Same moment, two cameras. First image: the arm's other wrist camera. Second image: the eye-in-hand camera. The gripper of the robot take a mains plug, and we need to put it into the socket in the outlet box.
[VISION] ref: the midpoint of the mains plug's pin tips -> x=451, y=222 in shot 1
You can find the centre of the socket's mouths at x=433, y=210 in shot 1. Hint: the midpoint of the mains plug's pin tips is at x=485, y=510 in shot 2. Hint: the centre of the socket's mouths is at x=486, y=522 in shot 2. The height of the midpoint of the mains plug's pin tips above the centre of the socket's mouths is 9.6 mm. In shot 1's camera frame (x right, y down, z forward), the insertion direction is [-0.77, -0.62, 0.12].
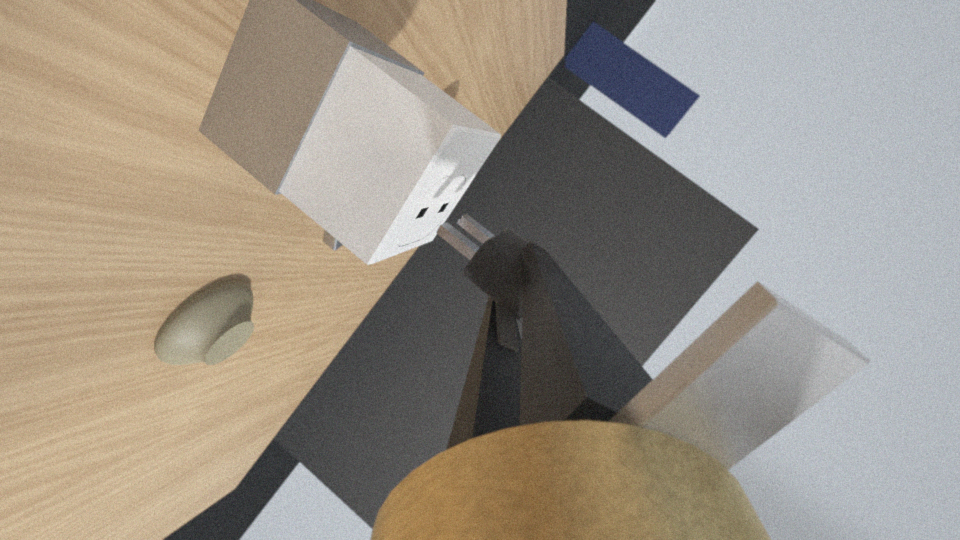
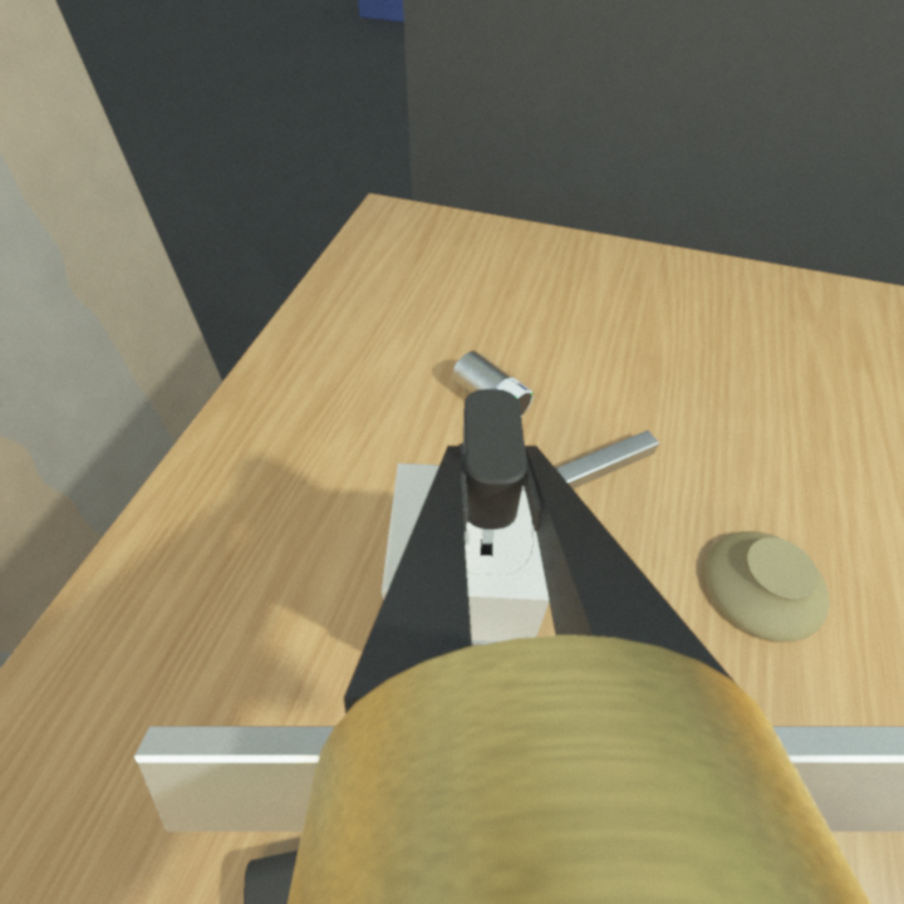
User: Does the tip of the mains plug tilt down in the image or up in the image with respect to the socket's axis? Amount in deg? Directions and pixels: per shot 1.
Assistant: 0°
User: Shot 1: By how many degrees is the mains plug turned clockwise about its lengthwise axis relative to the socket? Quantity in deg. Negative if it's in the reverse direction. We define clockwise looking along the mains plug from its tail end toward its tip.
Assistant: -3
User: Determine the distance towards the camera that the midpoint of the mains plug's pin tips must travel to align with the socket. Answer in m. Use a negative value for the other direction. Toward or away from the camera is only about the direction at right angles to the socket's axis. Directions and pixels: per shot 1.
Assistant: -0.0006
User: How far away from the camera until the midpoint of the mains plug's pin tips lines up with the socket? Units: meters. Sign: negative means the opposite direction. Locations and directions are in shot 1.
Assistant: 0.0006
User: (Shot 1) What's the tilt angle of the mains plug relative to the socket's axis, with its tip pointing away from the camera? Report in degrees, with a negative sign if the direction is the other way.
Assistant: 0
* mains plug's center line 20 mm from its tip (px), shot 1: x=489, y=251
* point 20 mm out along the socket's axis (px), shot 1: x=469, y=239
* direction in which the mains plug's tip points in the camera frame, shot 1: [-0.77, -0.62, 0.13]
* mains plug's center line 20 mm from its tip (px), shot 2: x=488, y=481
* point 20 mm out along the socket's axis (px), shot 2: x=490, y=495
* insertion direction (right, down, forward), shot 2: [0.00, 0.61, 0.79]
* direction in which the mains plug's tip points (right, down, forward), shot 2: [0.00, 0.61, 0.79]
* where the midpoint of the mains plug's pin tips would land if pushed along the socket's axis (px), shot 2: x=484, y=523
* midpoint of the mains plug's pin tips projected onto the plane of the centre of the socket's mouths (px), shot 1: x=434, y=208
